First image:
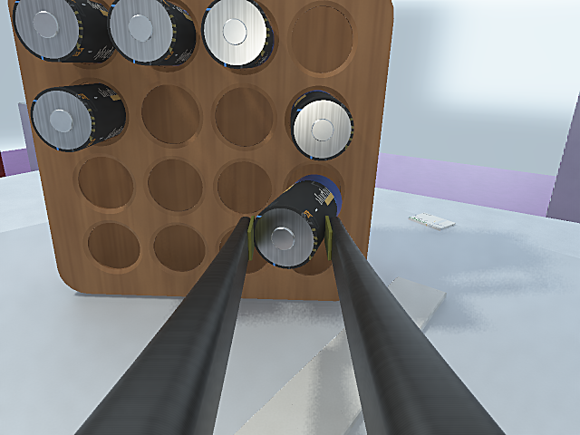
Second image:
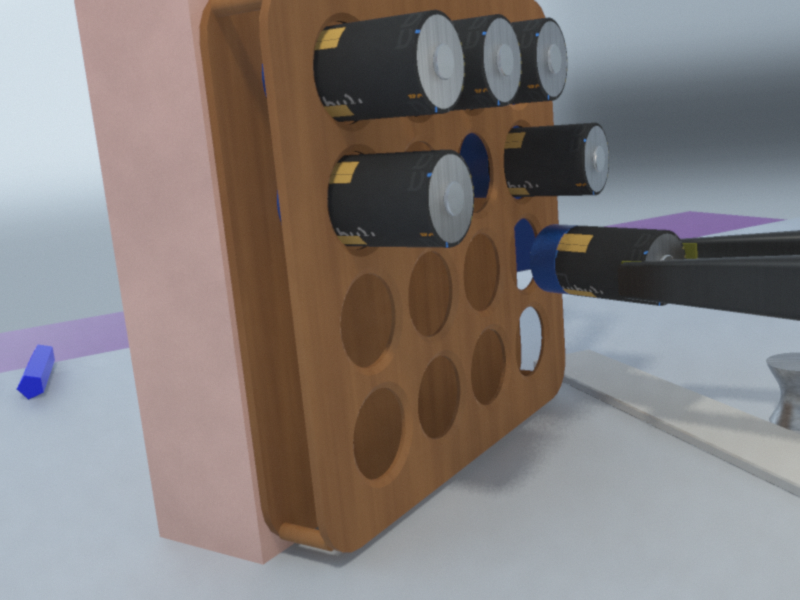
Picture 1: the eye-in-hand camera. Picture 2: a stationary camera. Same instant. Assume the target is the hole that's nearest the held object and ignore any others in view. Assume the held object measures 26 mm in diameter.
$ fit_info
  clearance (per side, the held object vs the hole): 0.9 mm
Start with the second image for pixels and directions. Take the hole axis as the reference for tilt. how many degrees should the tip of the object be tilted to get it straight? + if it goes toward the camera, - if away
+17°
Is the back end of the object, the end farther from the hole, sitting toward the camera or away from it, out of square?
Toward the camera
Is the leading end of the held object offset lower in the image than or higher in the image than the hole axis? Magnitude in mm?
lower, 1 mm
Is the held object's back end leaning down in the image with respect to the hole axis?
yes
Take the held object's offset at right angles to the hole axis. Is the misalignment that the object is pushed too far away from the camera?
Yes
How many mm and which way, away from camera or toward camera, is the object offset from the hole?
1 mm away from the camera.
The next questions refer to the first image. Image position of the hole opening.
(313, 191)
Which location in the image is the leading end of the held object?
(315, 200)
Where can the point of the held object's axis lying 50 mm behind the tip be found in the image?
(283, 238)
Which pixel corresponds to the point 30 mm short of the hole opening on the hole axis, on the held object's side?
(317, 211)
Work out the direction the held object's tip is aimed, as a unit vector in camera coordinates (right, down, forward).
[0.30, -0.32, 0.90]
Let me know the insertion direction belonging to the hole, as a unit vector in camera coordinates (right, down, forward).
[0.00, -0.35, 0.94]
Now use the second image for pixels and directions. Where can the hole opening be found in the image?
(527, 254)
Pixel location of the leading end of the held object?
(552, 258)
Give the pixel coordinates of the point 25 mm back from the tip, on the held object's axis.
(605, 262)
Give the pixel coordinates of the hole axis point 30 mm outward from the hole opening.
(602, 255)
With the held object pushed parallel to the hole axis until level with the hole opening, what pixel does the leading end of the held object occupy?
(528, 257)
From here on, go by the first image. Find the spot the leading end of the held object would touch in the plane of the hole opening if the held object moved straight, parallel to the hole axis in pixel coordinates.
(314, 194)
